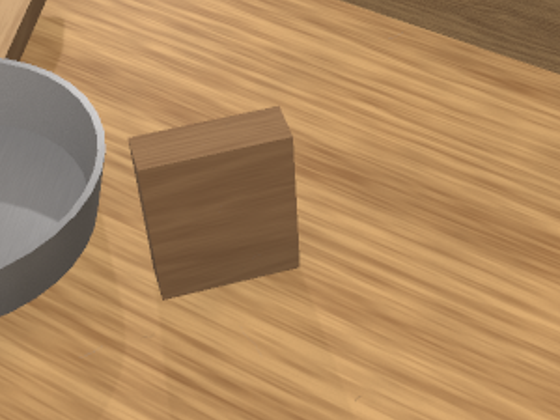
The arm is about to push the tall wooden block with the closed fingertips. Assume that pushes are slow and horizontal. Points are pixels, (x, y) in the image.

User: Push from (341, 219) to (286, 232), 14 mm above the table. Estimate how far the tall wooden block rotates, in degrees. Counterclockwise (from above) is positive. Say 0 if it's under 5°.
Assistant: 0
